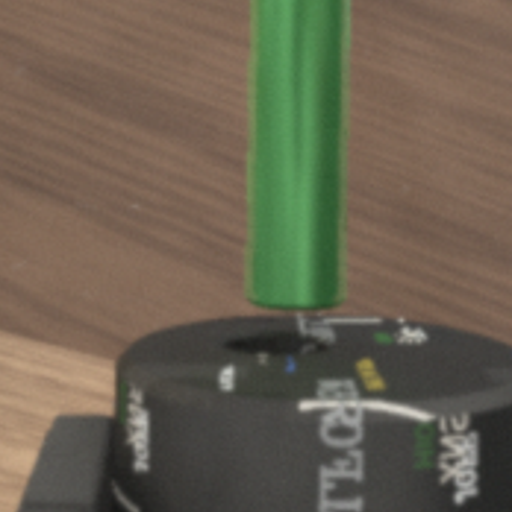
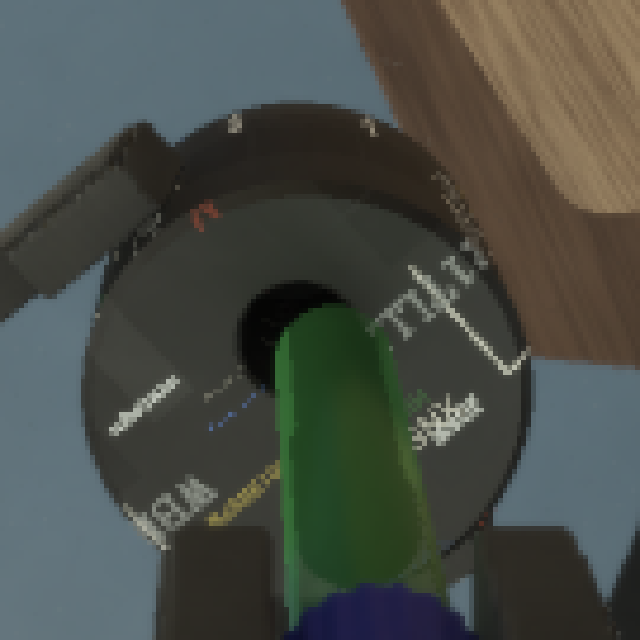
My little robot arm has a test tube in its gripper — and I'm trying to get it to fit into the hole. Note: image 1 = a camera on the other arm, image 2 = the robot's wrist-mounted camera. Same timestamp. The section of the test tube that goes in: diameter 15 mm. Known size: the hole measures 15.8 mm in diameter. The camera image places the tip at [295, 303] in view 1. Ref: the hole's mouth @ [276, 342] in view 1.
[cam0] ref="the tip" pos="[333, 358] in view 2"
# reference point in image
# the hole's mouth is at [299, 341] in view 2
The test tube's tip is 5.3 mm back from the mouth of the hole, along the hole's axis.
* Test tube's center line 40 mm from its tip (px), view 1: [299, 39]
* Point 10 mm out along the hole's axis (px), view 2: [302, 371]
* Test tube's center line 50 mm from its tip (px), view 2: [360, 548]
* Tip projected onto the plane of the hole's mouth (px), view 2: [331, 343]
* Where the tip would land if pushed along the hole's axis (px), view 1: [294, 338]
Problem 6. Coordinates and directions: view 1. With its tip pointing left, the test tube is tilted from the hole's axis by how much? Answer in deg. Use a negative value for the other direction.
0
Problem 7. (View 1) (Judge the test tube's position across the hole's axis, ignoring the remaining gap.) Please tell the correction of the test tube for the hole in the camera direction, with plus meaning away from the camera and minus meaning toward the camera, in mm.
-3.1 mm
